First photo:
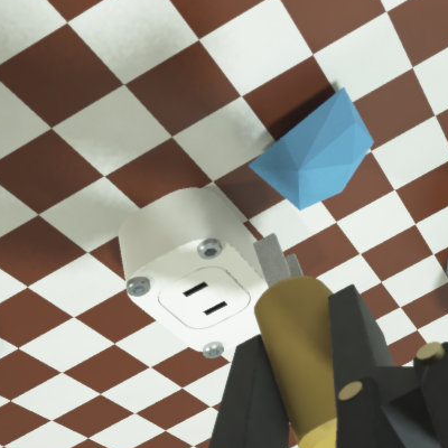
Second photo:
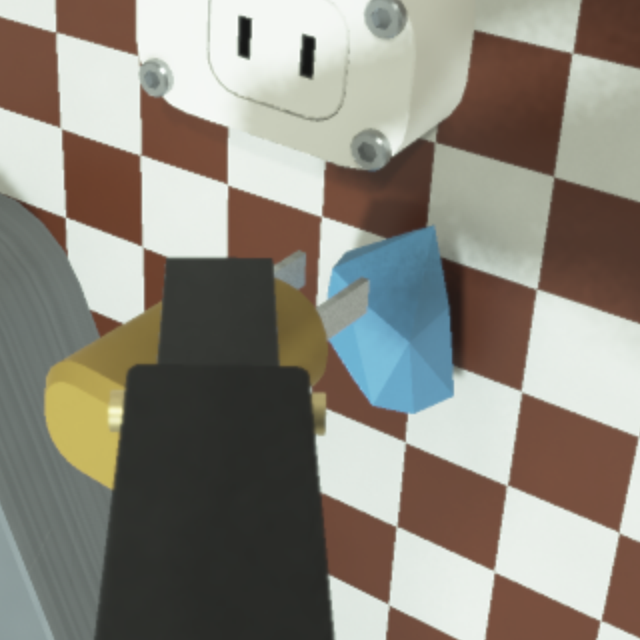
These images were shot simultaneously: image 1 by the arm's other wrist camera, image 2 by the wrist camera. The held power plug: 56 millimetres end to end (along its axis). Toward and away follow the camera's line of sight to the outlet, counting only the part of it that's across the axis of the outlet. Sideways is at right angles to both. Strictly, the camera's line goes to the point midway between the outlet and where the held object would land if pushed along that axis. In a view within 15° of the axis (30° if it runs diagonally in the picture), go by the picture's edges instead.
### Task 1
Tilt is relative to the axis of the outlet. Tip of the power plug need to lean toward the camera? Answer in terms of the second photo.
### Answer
No
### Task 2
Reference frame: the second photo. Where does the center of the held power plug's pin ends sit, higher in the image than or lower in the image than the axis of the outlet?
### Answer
lower
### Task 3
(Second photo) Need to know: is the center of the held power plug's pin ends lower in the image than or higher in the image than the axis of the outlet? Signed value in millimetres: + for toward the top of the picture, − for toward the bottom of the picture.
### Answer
-38
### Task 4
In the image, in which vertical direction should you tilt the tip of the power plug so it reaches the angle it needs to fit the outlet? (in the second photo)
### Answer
Up
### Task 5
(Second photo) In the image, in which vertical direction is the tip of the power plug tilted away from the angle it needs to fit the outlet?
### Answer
Down
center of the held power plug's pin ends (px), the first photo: [274, 248]
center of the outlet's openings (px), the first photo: [205, 299]
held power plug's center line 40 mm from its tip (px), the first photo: [324, 382]
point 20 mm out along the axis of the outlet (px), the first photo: [219, 353]
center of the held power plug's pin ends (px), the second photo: [333, 280]
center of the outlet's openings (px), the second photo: [275, 46]
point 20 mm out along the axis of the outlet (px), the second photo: [205, 84]
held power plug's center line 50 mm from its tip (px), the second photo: [123, 419]
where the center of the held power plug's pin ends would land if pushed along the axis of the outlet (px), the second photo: [375, 246]
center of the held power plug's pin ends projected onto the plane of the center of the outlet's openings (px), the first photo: [261, 212]
